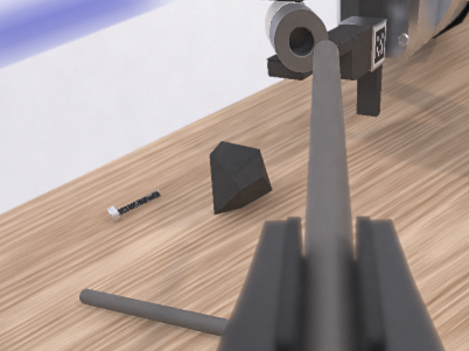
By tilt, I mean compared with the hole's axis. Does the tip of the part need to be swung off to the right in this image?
No.
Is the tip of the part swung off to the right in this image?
Yes.
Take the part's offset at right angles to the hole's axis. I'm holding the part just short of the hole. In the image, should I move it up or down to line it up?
down
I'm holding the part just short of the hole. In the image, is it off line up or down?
up
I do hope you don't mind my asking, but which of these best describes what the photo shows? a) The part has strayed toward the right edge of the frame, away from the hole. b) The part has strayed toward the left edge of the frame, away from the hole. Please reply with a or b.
a
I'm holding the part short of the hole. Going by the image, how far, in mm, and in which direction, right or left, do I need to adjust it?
3.3 mm, left
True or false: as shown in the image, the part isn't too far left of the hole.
True
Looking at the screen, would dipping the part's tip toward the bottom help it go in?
Yes
